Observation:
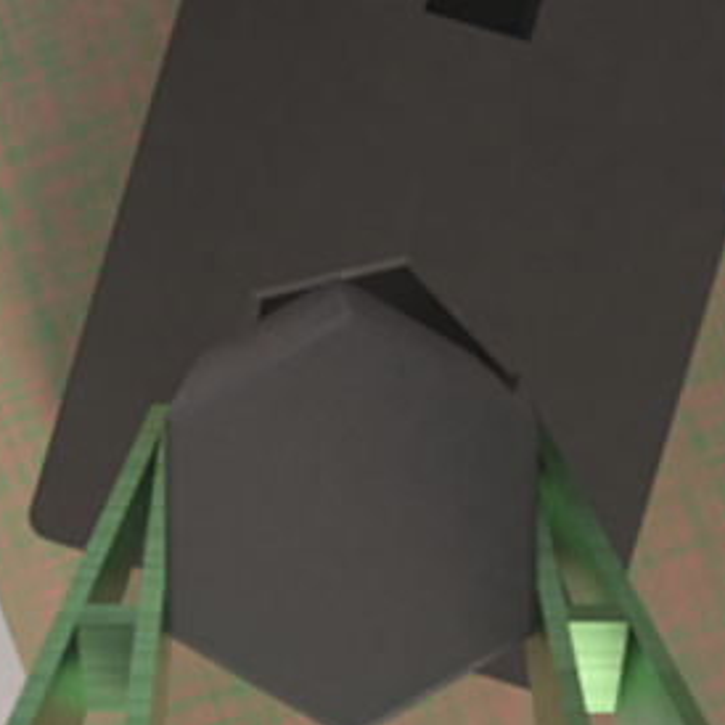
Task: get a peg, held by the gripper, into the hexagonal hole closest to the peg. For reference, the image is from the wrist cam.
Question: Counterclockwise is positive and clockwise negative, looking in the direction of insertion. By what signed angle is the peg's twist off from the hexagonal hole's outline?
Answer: +16.7°
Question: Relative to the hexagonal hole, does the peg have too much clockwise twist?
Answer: No.
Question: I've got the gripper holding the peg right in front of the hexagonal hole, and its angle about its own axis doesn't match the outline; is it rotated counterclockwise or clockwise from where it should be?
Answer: It's rotated 16.7° counterclockwise from where it should be.
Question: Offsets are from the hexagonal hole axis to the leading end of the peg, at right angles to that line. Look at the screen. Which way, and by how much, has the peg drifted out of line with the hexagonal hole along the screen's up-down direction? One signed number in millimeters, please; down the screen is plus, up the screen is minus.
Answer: -3.1 mm
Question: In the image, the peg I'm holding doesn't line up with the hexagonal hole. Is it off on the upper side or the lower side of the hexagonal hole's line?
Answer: upper
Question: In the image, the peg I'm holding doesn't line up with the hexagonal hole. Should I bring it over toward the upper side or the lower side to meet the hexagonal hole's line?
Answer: lower
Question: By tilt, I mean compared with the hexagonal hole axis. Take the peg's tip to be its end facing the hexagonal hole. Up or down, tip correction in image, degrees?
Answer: Up 1.7°
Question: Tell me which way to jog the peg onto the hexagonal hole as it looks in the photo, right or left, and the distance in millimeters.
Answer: Right, 2.5 millimeters
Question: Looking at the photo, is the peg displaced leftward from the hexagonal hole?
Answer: Yes
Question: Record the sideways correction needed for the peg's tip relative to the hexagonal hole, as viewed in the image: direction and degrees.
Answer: Right, 2.2°
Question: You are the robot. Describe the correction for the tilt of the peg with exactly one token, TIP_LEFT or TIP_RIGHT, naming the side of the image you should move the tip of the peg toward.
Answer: TIP_RIGHT
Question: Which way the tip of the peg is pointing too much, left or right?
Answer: It points too much to the left.
